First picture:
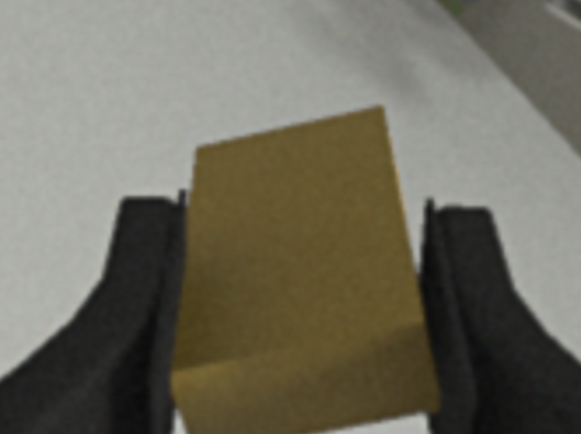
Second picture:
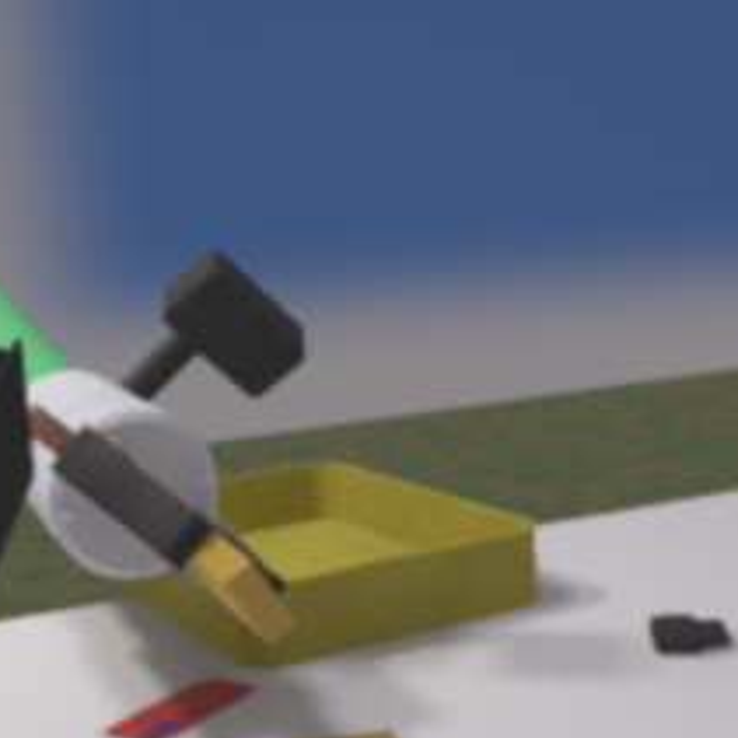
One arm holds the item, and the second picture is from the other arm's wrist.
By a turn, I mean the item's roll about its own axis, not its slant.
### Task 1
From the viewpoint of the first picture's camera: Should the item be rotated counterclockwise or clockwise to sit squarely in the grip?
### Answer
Clockwise
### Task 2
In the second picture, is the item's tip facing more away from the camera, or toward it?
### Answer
Toward
